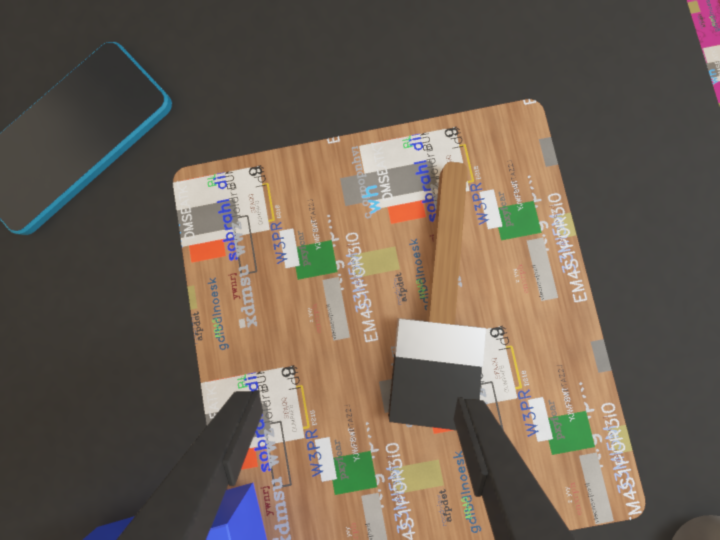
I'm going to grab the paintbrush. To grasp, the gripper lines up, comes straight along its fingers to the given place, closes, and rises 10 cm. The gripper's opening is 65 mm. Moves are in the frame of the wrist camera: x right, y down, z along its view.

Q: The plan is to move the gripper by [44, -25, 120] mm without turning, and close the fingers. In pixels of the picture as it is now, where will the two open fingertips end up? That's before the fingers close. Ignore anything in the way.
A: [375, 296] and [465, 299]

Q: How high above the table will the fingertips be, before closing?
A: 9 mm

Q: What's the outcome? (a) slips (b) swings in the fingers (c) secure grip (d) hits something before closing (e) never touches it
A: c
